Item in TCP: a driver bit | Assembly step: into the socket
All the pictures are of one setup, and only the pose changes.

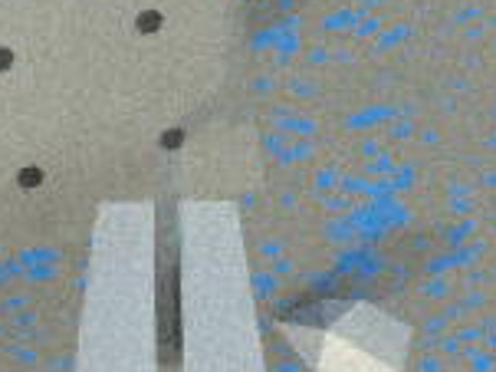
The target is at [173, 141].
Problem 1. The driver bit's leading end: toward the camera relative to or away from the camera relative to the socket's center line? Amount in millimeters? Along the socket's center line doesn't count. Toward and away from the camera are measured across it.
0 mm
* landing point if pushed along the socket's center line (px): [160, 147]

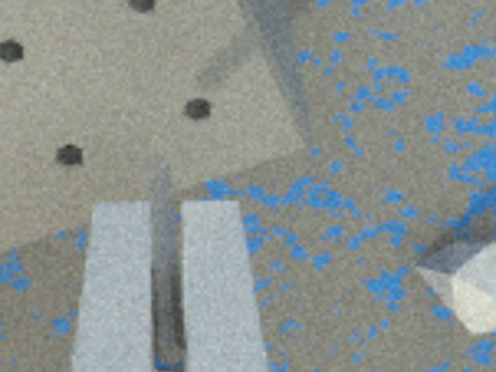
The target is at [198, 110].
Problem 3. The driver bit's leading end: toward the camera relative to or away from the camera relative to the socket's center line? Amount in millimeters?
away, 2 mm
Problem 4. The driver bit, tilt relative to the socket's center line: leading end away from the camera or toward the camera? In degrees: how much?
away, 2.4 degrees
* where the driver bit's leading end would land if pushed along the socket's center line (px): [157, 127]

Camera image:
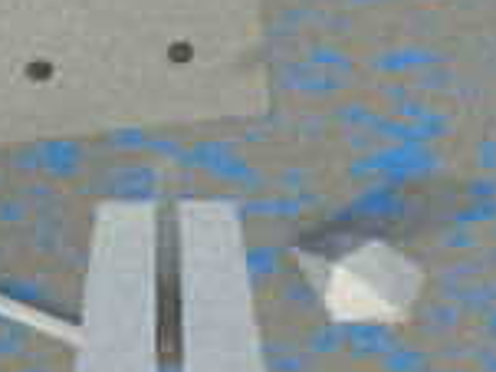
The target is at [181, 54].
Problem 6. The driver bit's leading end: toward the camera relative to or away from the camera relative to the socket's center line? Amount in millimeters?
away, 8 mm
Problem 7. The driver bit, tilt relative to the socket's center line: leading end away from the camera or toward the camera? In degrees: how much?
away, 2.2 degrees
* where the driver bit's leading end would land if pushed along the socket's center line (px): [161, 108]

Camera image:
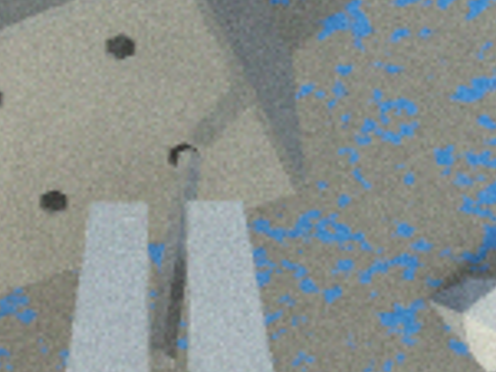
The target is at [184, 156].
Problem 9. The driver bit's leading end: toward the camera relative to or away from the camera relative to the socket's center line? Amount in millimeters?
toward, 1 mm
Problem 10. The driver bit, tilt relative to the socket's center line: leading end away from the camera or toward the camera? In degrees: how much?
toward, 1.9 degrees
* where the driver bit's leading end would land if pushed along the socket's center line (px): [190, 148]

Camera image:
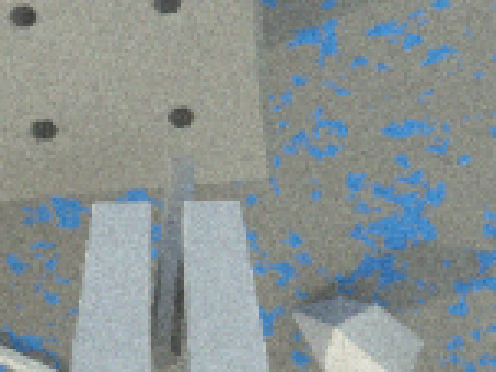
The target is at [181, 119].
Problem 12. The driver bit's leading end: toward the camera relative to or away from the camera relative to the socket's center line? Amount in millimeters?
toward, 2 mm
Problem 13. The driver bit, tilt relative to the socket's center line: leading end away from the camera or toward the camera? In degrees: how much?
toward, 0.7 degrees
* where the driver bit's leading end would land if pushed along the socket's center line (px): [179, 109]
